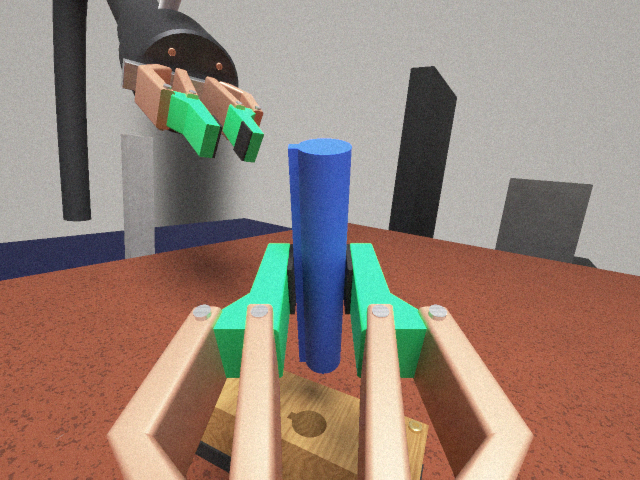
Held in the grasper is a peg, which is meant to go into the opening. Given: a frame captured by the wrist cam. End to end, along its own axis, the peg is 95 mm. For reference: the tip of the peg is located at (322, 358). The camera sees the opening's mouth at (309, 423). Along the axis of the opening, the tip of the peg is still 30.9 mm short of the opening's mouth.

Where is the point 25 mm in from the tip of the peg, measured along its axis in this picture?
(323, 318)
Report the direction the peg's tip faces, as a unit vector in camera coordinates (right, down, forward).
[0.00, 0.84, 0.54]
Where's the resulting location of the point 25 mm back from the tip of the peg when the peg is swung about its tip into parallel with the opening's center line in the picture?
(328, 305)
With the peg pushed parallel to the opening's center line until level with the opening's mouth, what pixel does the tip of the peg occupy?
(316, 417)
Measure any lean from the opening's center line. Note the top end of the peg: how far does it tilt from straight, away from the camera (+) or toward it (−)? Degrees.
-21°
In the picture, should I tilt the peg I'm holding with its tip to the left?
Yes
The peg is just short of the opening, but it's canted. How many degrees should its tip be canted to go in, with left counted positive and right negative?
+4°
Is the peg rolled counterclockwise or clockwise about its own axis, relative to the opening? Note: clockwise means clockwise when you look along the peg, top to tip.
counterclockwise
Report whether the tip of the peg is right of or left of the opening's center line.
right
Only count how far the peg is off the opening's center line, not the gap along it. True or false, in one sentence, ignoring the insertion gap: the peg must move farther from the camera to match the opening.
False, it must not move farther from the camera.
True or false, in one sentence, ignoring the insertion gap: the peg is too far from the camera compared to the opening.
True, it is too far from the camera.
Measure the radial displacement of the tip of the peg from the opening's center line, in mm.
5.1
